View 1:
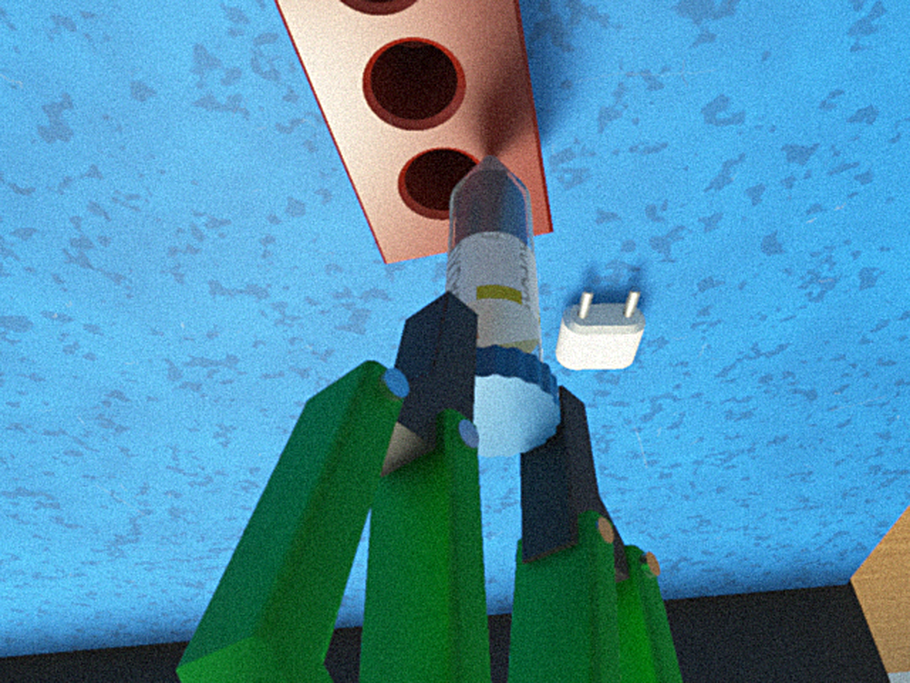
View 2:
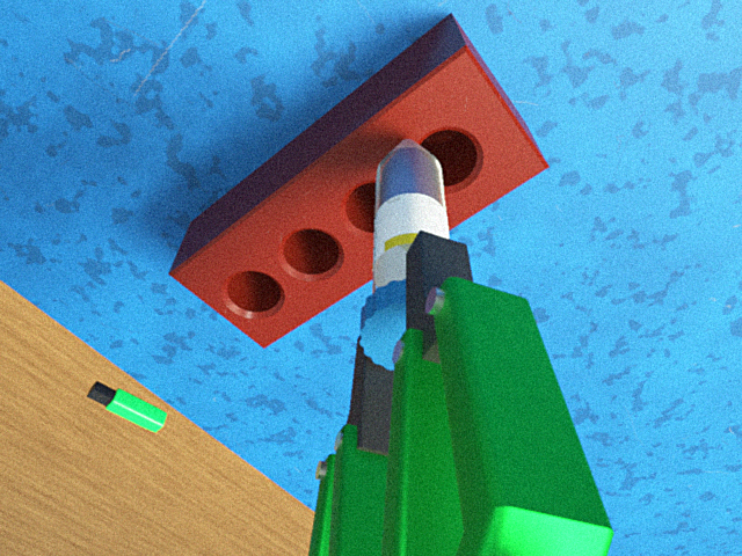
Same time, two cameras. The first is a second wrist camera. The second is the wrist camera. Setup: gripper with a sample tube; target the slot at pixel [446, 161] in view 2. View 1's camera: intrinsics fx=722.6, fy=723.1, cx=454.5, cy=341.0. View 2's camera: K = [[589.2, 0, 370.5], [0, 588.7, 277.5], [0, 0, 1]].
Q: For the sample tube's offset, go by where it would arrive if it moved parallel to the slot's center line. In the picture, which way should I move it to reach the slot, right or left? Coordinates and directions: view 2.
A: right

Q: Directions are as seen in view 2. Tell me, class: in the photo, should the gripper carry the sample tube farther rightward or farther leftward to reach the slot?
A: It should carry it farther rightward.

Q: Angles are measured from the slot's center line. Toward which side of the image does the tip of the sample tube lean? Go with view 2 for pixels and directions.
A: Right

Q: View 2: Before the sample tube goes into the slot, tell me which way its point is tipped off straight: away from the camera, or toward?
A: Toward

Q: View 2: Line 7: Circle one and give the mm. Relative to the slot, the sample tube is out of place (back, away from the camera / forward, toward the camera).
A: Forward, toward the camera, 10.4 mm
